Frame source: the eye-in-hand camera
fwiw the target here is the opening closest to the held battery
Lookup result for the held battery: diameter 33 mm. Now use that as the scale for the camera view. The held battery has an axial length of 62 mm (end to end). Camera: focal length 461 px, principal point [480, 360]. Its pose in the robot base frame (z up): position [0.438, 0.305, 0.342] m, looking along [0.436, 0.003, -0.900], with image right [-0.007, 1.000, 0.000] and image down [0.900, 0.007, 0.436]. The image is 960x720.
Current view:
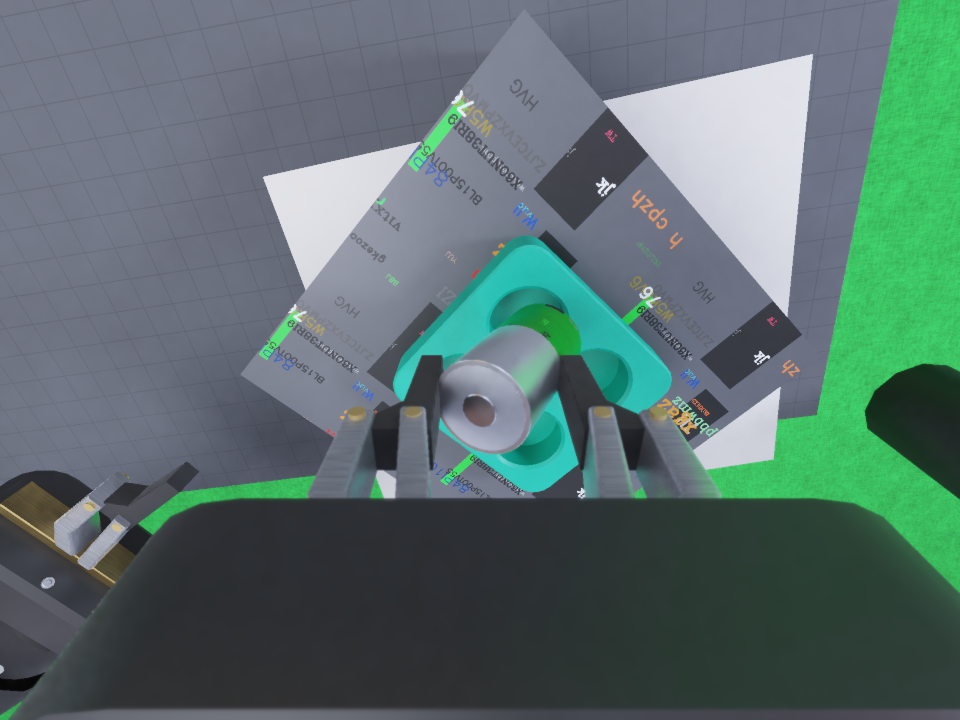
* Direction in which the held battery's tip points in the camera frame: [0.43, -0.38, 0.82]
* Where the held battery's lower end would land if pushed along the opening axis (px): [536, 322]
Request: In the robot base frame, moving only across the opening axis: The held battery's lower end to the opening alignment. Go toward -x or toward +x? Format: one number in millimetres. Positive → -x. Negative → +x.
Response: -2
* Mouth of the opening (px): [527, 326]
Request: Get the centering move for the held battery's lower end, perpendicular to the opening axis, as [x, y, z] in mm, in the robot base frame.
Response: [2.1, -4.0, 0.0]
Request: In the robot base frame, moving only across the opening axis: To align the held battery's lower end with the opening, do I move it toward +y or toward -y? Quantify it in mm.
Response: -y, 4 mm
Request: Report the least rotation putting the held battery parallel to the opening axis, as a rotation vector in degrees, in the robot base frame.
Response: [-25, 1, 0]
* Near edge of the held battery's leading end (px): [534, 303]
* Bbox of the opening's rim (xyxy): [489, 289, 566, 361]
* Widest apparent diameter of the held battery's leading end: 79 px
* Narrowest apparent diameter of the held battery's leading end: 70 px
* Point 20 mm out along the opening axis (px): [532, 344]
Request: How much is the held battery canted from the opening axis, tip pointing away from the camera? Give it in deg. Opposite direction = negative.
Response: 9
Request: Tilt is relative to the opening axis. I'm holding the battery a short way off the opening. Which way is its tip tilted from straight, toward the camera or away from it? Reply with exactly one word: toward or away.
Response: away
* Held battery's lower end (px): [542, 341]
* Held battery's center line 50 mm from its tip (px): [494, 393]
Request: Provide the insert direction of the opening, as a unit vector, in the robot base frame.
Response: [0.00, 0.00, -1.00]
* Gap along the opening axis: 21 mm
